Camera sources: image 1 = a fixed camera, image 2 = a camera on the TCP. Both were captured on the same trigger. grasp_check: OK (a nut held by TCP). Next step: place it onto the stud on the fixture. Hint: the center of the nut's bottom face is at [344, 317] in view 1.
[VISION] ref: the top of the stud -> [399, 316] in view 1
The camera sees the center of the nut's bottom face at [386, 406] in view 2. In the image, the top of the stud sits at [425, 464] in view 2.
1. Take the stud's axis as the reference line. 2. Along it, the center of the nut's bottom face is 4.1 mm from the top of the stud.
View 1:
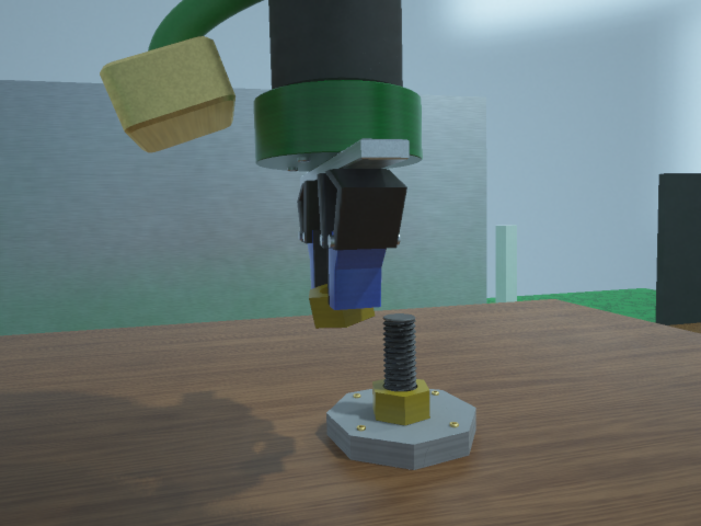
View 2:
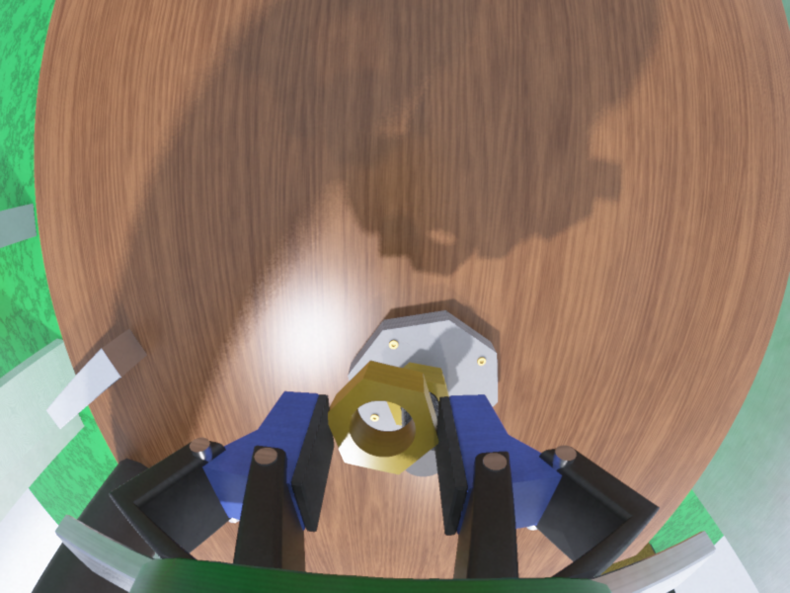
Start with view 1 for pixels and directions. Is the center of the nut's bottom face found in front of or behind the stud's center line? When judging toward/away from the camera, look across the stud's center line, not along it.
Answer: in front

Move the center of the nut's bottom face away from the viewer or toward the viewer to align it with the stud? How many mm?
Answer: away, 21.0 mm

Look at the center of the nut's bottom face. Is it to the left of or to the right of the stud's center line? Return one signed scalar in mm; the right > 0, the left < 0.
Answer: -24.6

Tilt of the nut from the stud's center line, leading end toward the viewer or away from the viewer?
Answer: away

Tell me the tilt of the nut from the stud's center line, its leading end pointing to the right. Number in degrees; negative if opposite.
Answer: 10

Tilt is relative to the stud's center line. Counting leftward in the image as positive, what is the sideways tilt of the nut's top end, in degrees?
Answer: 10°
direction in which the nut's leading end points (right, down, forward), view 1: [0.20, 0.96, 0.17]
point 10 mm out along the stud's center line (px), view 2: [426, 485]
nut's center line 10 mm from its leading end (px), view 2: [383, 423]
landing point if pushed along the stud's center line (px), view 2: [386, 397]
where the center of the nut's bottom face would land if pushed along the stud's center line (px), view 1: [345, 326]
